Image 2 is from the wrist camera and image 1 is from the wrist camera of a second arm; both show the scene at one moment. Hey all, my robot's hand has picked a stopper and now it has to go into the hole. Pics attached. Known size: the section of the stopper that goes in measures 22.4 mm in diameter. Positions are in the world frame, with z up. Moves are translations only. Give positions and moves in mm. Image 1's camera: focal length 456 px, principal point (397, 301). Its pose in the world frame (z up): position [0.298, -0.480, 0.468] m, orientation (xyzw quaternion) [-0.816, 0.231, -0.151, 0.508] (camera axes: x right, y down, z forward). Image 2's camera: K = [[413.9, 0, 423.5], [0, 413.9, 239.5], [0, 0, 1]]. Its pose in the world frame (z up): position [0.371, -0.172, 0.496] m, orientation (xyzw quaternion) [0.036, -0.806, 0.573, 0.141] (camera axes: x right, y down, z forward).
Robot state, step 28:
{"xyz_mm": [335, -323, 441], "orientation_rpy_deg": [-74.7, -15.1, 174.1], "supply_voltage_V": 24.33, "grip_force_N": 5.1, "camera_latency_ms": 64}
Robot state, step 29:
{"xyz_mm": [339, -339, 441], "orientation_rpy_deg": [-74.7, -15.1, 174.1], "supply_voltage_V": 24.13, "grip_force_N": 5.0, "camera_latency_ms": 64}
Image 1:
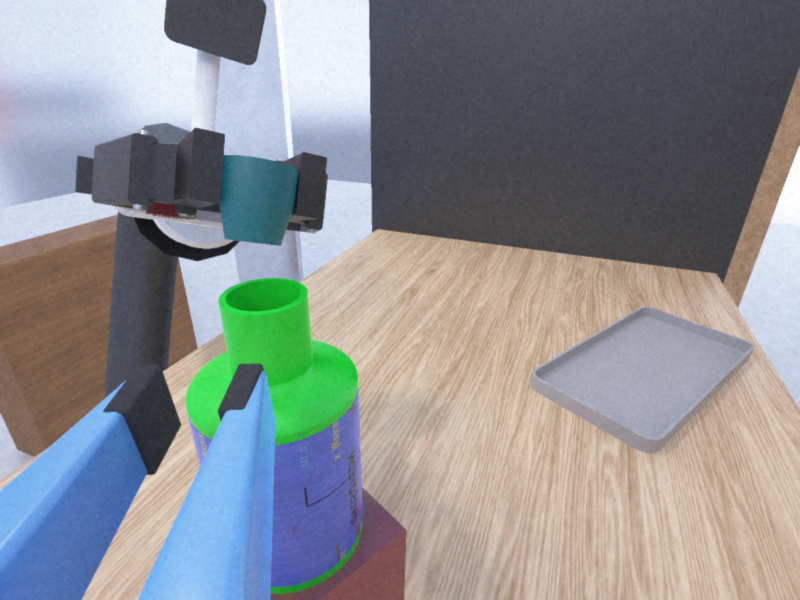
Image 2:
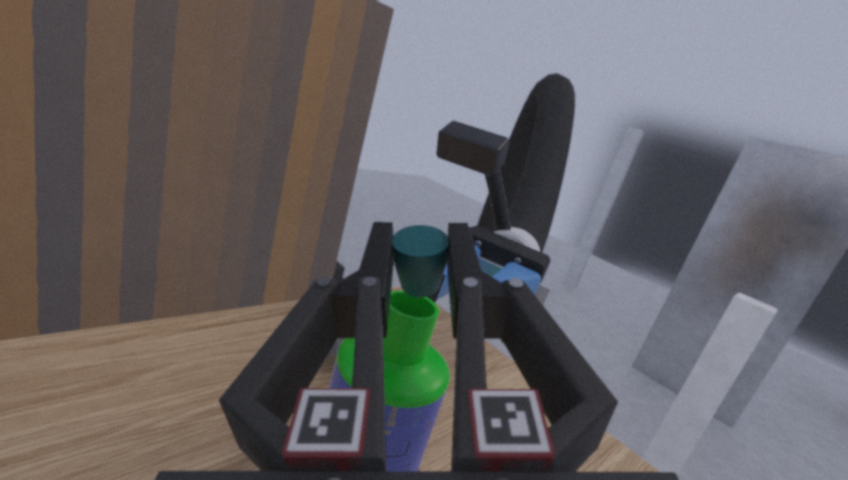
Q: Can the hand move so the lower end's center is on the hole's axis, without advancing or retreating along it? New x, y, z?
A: [338, -347, 441]
